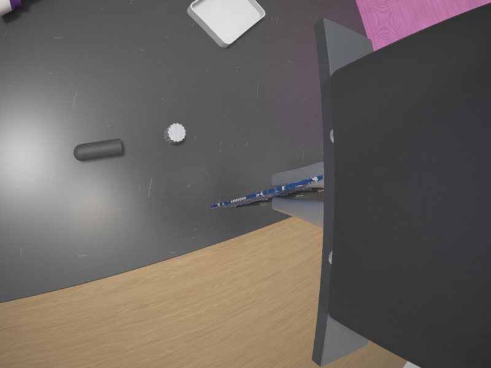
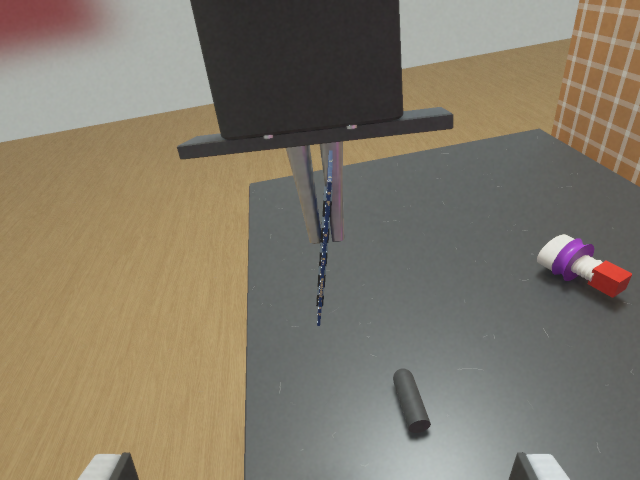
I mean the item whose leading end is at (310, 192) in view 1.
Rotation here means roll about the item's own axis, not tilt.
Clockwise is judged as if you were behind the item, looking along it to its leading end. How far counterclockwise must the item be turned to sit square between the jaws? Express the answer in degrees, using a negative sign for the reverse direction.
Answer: -11
